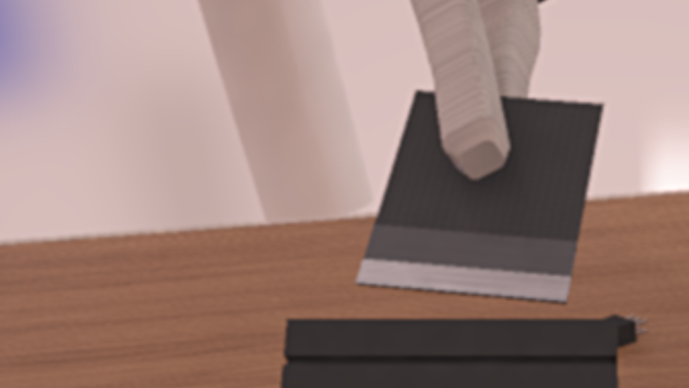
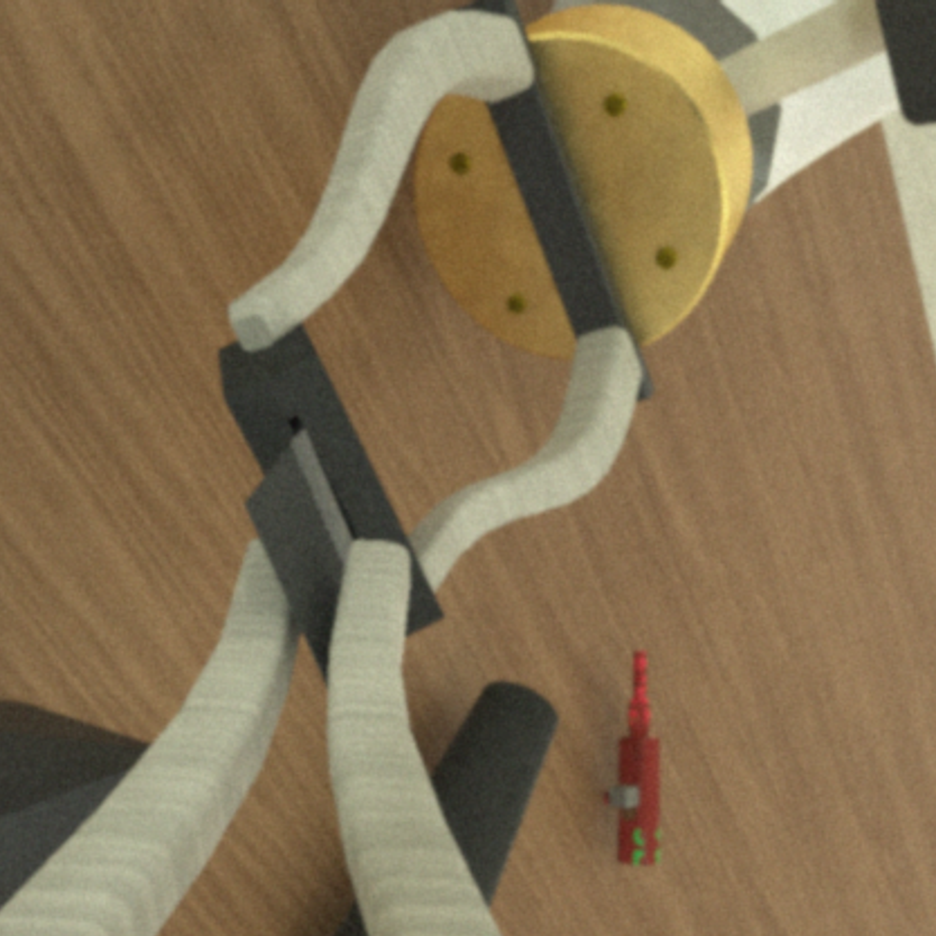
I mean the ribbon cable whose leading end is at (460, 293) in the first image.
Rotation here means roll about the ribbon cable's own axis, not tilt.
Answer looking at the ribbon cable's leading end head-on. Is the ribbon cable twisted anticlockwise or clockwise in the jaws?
clockwise
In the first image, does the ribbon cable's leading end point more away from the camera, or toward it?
toward
